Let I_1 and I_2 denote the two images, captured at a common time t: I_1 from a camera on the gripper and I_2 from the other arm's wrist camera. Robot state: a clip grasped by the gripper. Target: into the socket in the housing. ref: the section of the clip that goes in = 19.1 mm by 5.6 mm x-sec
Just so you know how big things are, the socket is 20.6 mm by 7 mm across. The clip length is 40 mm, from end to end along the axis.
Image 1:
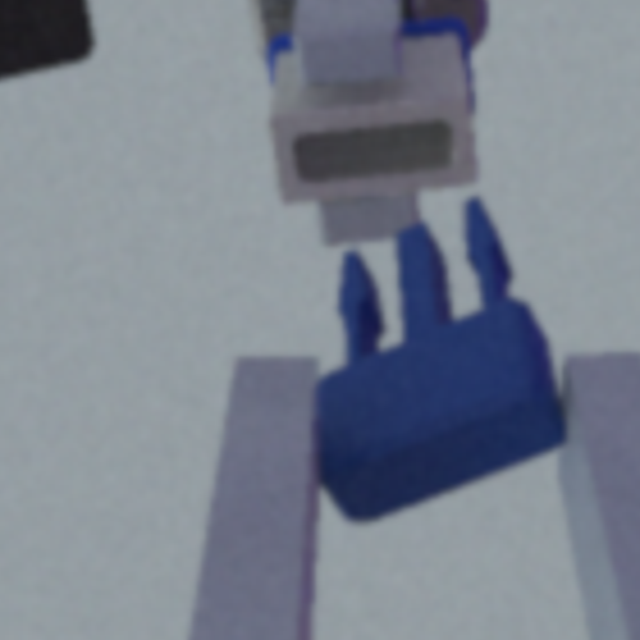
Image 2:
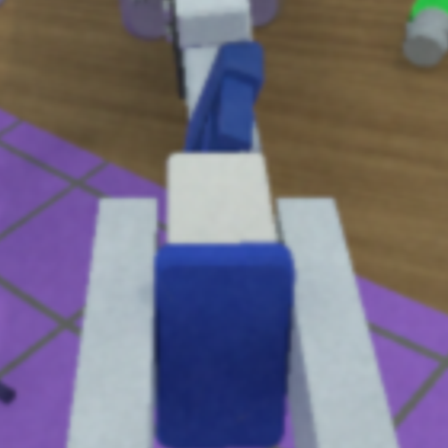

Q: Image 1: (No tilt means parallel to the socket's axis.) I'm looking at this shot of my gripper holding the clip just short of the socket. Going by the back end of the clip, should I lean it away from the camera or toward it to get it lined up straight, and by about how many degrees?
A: Toward the camera, 4°

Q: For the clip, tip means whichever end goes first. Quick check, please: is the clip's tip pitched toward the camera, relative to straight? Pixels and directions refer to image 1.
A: Yes

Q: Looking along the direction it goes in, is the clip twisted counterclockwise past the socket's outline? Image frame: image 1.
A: Yes.

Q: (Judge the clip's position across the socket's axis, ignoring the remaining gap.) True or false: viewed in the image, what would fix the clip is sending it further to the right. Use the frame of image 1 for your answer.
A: False

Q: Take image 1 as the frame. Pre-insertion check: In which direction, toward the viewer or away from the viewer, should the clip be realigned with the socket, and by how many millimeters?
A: Toward the viewer, 1.1 mm

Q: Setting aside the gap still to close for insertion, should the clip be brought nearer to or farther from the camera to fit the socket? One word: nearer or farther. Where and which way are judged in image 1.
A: nearer

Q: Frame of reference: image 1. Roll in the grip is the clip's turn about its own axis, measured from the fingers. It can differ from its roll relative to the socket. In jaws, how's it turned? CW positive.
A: -25°
